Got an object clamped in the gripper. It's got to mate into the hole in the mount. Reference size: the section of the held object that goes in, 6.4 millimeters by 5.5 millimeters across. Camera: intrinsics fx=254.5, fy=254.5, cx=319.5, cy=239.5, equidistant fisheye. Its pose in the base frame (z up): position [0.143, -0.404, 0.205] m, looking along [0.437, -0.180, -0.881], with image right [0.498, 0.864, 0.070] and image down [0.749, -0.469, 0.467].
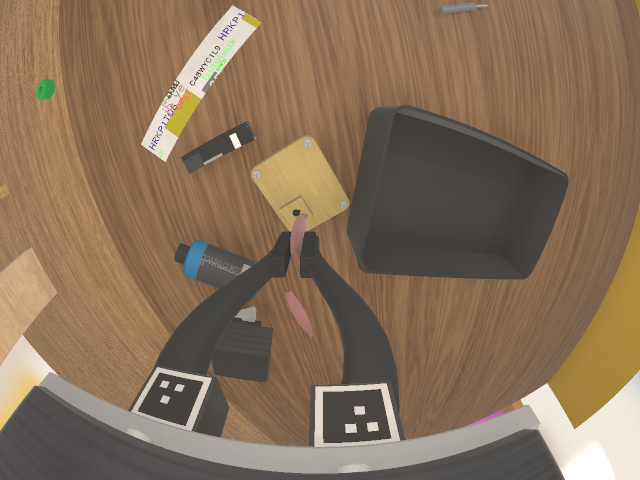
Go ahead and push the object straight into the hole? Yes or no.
No. Swing the object's tail end 4° to the right and 8° away from the viewer, pivoting on its leading end. Twist it 4° anticlockwise, as seen from its tail end. Move the object 5.7 mm to the left and 1.3 mm toward the viewer. Then slide it straight in.
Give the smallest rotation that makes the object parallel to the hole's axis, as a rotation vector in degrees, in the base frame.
[0, 9, 0]
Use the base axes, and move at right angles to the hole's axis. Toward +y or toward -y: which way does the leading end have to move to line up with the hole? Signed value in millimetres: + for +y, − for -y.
-4.1
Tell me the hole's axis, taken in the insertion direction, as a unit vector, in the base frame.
[0.00, 0.00, -1.00]
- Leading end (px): (303, 216)
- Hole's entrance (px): (296, 212)
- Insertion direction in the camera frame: [-0.07, -0.47, 0.88]
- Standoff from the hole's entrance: 3.2 mm
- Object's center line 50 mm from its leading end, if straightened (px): (304, 248)
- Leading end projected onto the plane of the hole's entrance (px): (303, 214)
